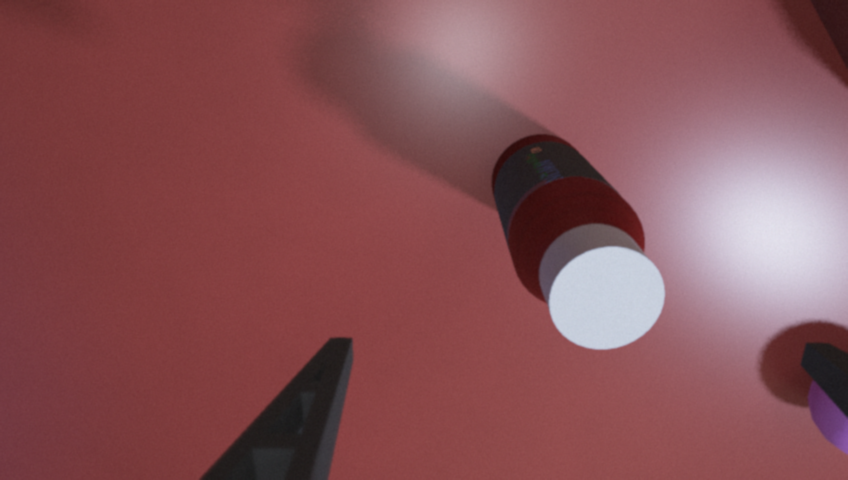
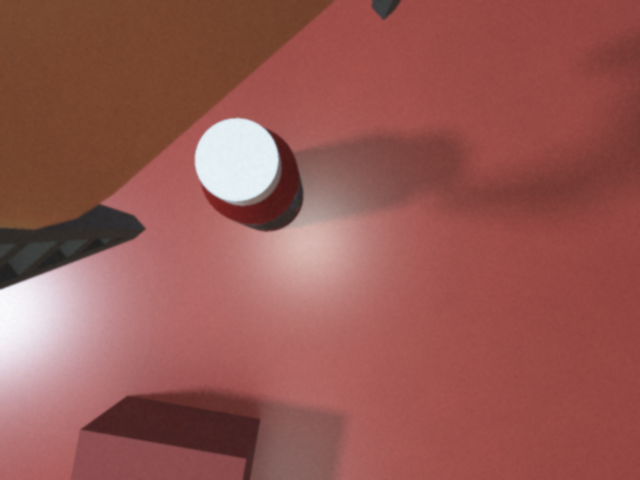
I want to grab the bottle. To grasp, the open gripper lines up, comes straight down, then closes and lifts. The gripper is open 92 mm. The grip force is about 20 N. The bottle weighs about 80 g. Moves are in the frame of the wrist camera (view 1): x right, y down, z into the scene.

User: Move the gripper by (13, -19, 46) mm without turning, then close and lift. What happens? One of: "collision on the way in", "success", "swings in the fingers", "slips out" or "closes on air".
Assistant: success
